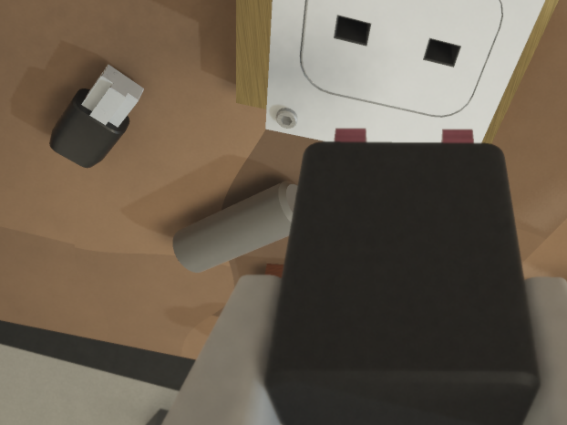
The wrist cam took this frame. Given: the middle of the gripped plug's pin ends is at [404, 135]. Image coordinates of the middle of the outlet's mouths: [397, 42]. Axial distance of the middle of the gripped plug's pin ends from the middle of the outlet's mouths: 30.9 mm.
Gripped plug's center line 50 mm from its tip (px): [402, 339]
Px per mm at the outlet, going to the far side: 4.0
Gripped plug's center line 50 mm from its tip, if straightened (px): [402, 339]
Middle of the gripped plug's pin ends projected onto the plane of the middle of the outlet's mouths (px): [404, 54]
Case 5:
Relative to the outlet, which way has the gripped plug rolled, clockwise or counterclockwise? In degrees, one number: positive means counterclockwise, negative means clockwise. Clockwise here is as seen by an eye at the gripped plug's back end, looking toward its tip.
14
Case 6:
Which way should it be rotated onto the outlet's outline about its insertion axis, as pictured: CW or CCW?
CW
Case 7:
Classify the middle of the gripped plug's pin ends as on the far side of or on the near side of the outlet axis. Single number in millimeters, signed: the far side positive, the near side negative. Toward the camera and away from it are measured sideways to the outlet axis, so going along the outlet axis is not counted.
3.1
